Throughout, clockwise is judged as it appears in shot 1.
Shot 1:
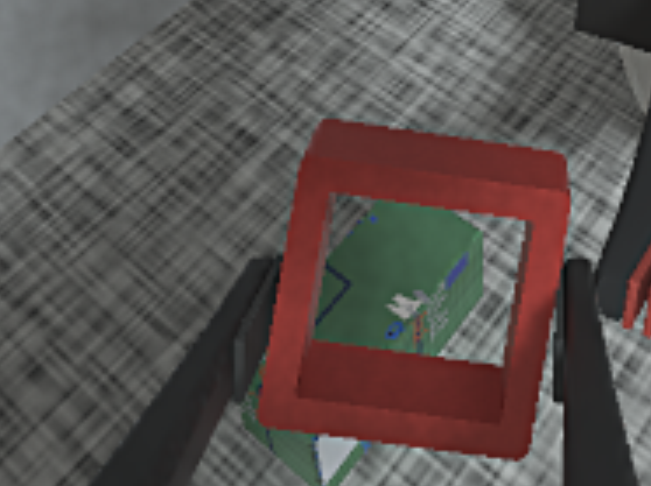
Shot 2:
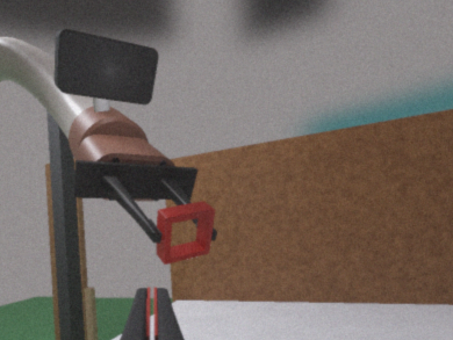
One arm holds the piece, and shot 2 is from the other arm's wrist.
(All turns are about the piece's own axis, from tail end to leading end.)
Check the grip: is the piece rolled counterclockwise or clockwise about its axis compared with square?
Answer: Clockwise
